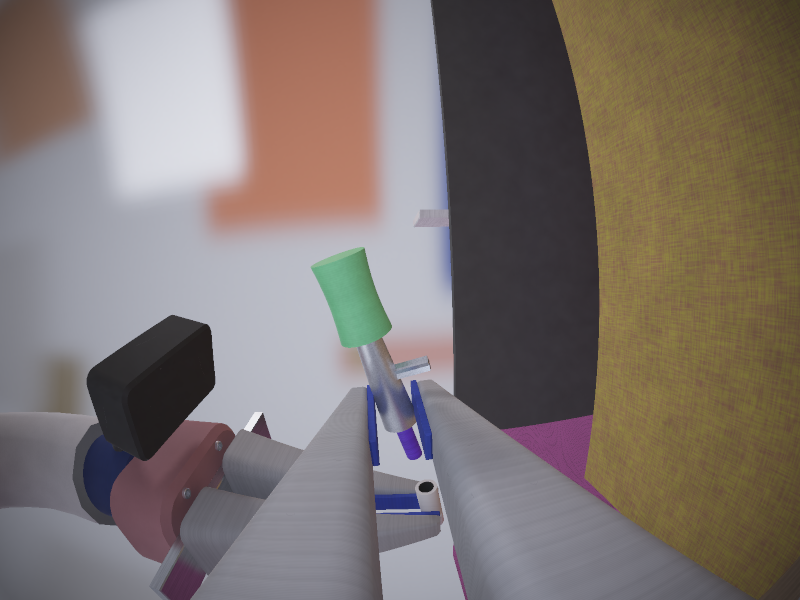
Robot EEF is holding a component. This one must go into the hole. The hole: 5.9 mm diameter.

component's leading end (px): [414, 454]
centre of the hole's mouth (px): [426, 487]
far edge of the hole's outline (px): [424, 482]
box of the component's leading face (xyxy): [407, 449, 422, 460]
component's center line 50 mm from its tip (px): [362, 324]
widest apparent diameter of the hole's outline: 15 px
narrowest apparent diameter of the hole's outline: 10 px
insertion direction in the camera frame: [0.19, 0.94, 0.28]
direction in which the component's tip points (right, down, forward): [0.31, 0.91, 0.27]
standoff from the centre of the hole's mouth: 25 mm
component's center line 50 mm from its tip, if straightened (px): [383, 318]
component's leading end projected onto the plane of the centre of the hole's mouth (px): [426, 501]
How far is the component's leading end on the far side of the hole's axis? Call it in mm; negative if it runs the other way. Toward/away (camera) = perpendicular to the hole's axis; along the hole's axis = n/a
-7
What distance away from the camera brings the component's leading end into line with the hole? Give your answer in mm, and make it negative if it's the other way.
7
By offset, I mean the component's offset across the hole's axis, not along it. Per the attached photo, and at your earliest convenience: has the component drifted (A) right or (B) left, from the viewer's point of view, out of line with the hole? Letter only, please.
B
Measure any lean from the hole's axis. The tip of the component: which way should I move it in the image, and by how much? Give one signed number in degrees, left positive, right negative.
7°
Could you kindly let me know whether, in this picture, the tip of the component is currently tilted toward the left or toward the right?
The tip is tilted toward the right.
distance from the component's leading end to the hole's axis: 8 mm
